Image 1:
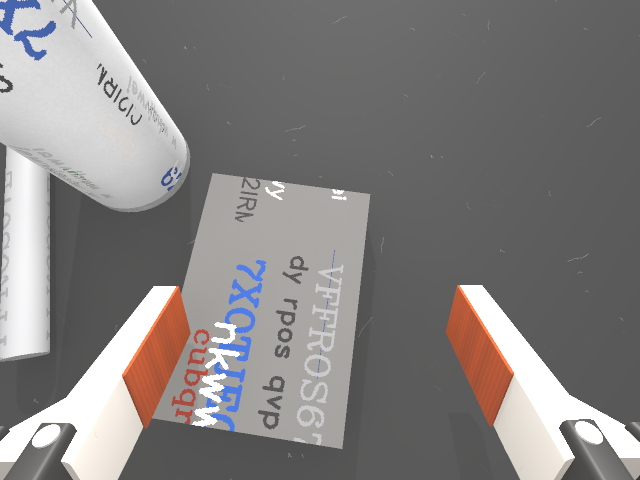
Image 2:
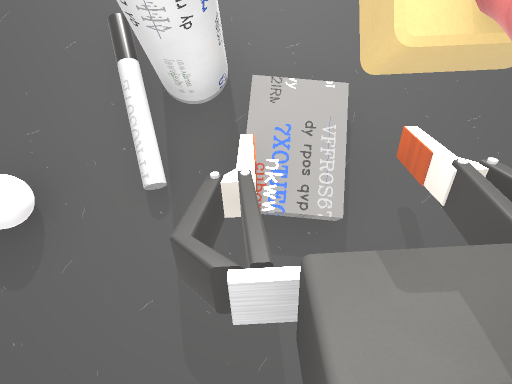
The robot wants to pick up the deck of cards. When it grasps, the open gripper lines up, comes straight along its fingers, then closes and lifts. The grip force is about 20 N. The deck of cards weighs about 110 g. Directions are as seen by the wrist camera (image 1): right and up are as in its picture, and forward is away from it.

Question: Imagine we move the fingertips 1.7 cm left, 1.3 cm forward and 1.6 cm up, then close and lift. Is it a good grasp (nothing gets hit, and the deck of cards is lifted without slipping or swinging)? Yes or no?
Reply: Yes
